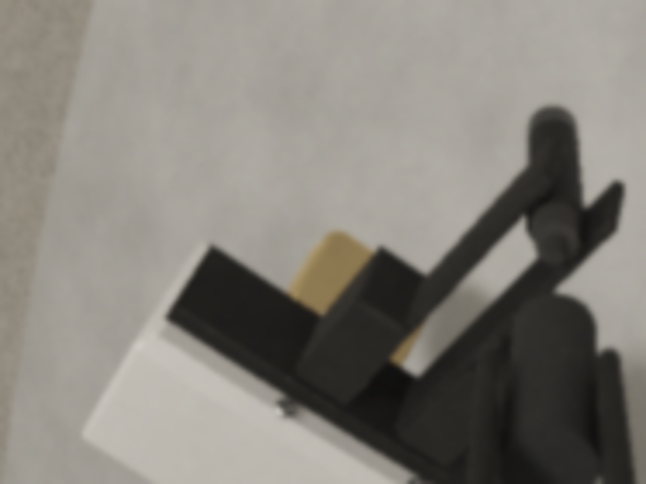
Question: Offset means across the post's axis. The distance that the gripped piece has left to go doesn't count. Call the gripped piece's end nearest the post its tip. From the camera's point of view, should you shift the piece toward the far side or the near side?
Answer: The near side
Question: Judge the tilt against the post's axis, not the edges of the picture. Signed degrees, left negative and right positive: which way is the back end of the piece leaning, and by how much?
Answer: -2°
